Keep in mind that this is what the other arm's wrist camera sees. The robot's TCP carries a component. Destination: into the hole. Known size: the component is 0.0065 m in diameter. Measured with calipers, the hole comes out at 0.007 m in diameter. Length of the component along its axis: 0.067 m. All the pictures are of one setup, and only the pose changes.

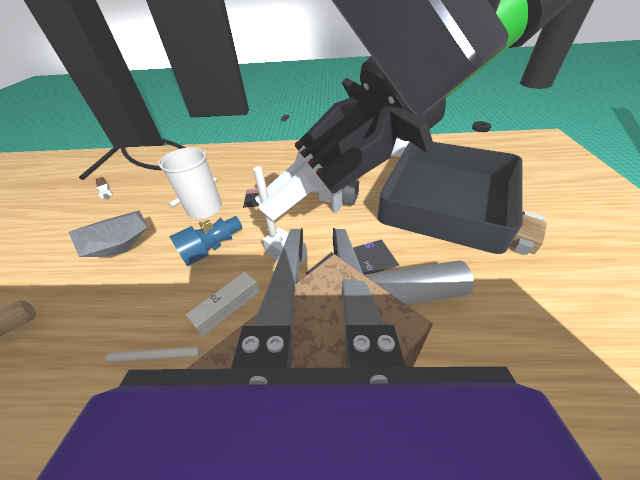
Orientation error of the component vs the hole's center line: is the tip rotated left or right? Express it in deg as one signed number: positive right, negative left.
0
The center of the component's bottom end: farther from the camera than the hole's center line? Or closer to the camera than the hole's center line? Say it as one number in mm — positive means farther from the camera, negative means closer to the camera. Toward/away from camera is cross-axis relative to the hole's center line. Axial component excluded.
0
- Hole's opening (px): [278, 239]

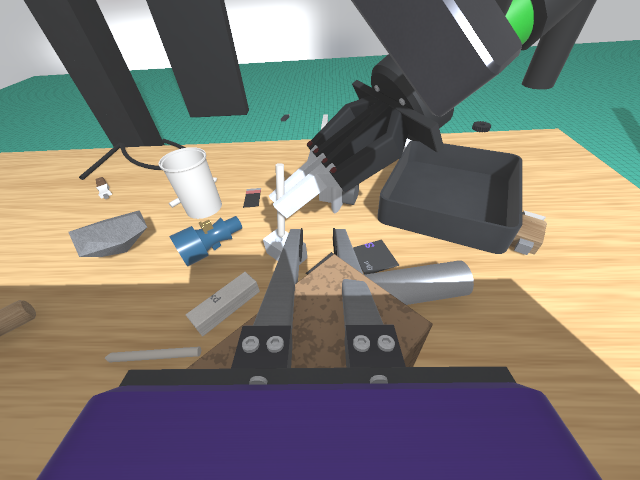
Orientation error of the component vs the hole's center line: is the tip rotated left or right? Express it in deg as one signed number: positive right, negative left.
-9
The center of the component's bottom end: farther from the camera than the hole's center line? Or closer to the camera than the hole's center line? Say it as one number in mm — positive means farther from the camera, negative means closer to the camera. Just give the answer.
0
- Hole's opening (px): [278, 239]

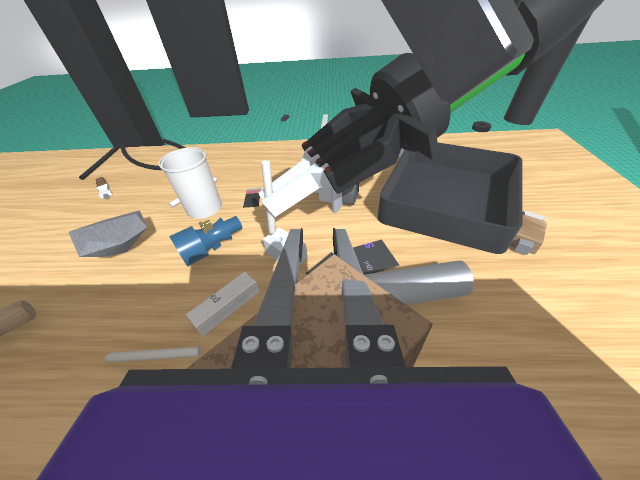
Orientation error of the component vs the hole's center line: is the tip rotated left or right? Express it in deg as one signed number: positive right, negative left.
-6
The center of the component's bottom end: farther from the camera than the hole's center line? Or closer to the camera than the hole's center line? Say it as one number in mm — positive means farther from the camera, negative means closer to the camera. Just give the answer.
0
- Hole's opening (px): [278, 239]

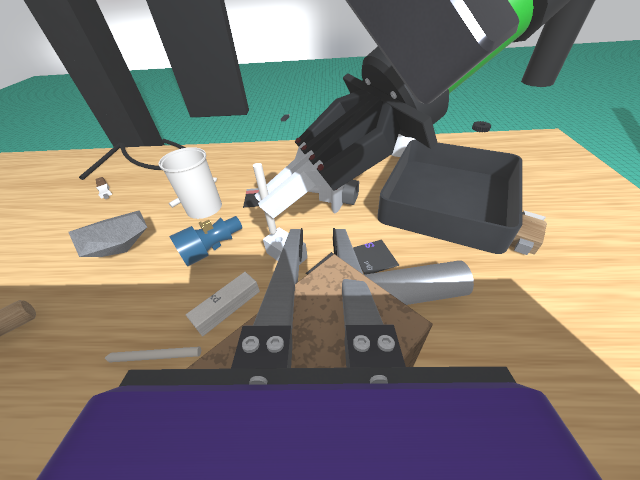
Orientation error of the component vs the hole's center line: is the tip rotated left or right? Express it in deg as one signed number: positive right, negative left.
0
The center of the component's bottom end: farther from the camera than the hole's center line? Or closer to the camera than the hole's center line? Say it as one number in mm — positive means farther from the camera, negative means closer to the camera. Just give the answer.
-2
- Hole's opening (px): [278, 239]

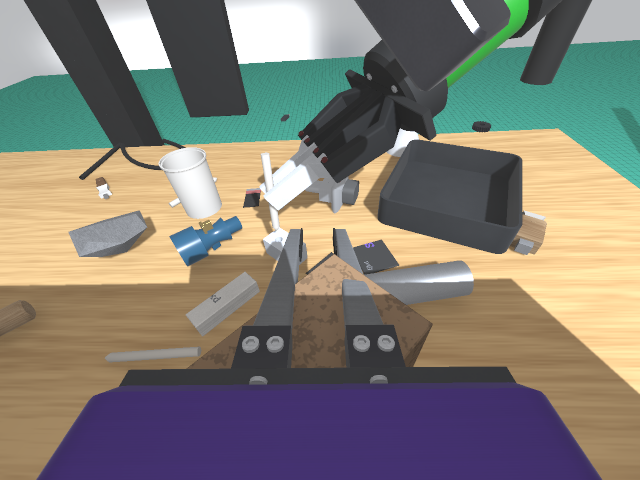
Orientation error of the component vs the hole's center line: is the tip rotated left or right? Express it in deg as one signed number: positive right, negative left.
-3
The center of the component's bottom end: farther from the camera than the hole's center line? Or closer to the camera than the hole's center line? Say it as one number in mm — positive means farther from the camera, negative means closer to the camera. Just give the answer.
1
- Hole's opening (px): [278, 239]

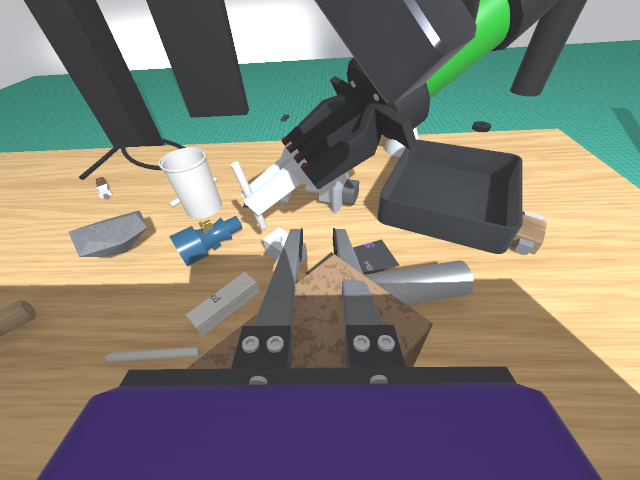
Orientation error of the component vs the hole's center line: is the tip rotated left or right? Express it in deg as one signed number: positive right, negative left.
7
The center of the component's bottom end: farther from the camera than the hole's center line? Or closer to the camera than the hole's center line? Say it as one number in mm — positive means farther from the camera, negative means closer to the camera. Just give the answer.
6
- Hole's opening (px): [278, 239]

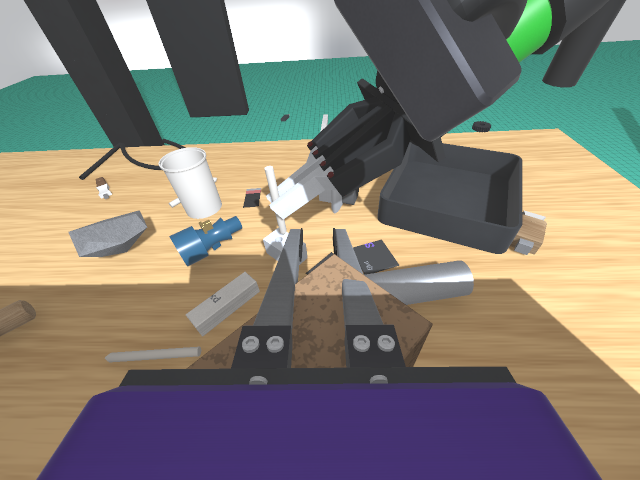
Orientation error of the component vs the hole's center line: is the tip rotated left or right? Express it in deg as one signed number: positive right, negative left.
1
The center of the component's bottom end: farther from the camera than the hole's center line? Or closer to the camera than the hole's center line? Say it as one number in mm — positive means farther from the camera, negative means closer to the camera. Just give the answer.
3
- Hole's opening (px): [278, 239]

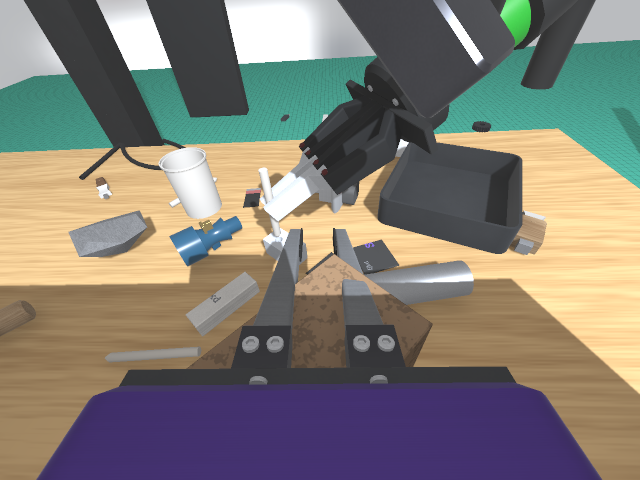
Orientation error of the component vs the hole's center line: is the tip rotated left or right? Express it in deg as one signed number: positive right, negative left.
0
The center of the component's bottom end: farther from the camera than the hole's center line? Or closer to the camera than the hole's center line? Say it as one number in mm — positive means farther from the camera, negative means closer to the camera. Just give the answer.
0
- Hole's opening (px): [278, 239]
